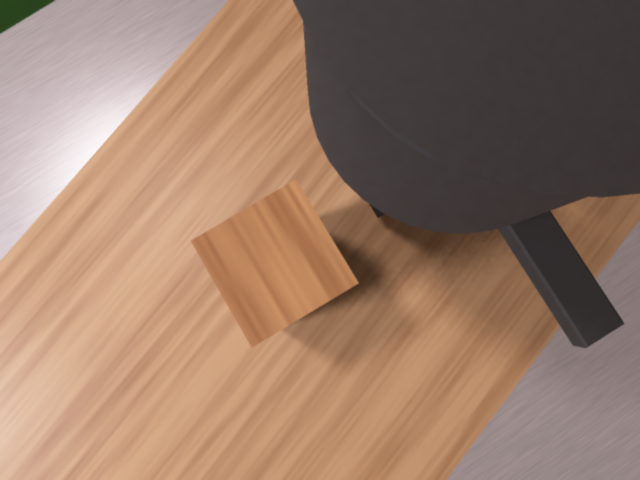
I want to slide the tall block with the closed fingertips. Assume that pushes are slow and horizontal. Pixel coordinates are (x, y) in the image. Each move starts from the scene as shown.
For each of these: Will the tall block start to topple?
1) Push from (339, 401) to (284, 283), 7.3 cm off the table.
Yes.
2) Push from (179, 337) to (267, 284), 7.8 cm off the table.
Yes.
